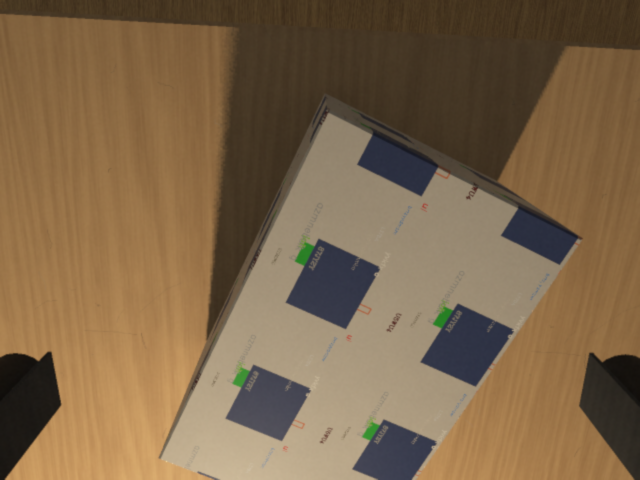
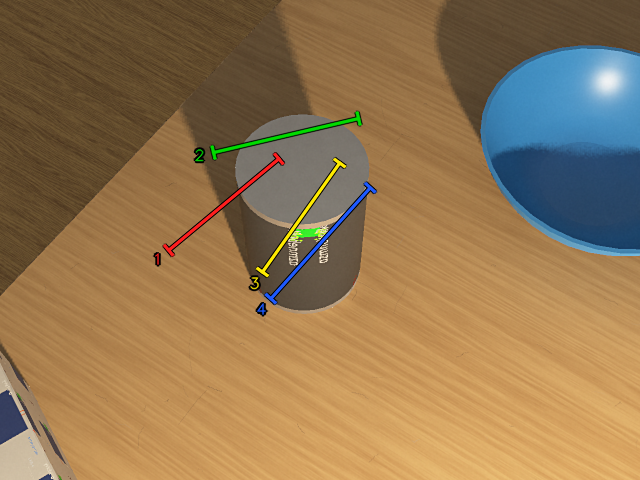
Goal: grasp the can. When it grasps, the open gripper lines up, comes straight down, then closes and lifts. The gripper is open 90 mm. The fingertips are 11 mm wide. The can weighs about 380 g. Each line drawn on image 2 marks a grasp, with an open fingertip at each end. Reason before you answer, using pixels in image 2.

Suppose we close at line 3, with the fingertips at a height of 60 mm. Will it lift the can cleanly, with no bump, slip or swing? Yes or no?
Open fingertips: (262, 272) and (339, 163)
Way in: clear.
The fingers overlap it by 50 mm from their tips.
Width at the pads: 73 mm
Once gripped, the pads press on it head-on.
Weight: about 380 g
Center of mass: (303, 219), 1 mm horizontally from the middle of where it's gripped
The pads can hold that.
Answer: Yes
